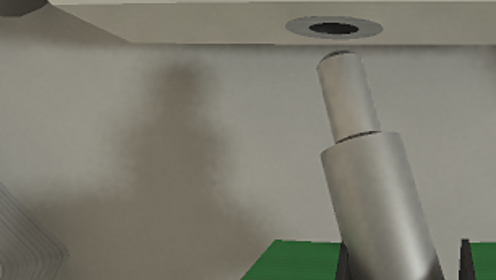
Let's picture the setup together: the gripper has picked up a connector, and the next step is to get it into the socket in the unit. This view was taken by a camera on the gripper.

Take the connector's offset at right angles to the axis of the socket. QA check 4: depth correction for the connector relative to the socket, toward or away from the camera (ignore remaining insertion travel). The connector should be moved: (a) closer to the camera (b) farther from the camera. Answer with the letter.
a
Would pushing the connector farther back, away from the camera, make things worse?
Yes
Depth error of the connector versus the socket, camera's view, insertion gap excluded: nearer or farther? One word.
farther
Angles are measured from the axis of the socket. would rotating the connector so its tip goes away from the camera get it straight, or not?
no
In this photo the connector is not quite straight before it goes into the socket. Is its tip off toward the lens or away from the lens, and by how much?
Away from the lens, 13°
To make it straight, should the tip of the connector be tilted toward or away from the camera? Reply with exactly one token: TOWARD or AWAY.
TOWARD
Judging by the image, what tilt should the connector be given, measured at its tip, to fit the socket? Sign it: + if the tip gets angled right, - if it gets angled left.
14°
